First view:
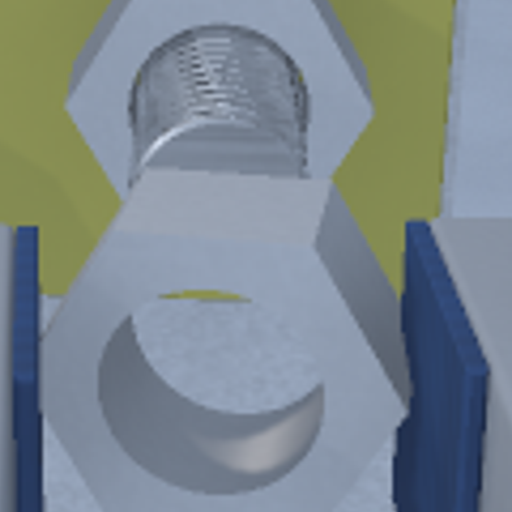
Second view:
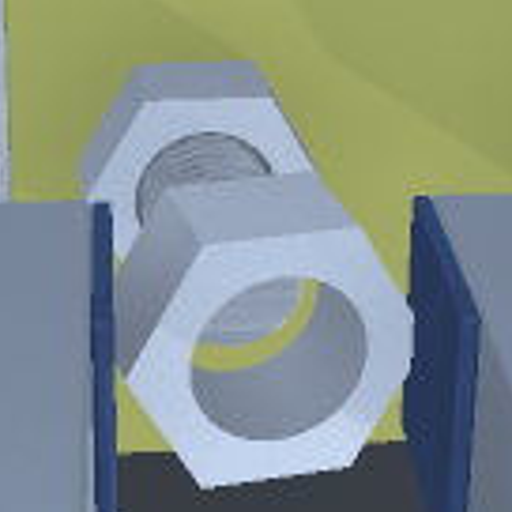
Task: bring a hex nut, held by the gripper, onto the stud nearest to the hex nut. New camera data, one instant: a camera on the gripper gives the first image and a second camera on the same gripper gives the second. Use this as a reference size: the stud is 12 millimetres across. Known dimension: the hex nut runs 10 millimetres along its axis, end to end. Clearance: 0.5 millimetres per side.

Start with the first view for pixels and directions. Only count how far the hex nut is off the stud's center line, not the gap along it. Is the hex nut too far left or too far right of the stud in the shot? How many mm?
Right, 1.0 mm

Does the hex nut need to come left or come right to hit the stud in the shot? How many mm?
Left, 1.0 mm

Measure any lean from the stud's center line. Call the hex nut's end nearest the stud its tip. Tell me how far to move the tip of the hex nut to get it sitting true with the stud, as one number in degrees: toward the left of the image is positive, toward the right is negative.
9°

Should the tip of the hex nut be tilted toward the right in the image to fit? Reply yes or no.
no

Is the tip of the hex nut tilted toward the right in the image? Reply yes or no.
yes

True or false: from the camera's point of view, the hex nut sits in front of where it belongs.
False

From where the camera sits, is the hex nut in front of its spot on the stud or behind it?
behind

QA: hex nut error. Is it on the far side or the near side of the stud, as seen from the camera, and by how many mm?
Far side, 3.9 mm
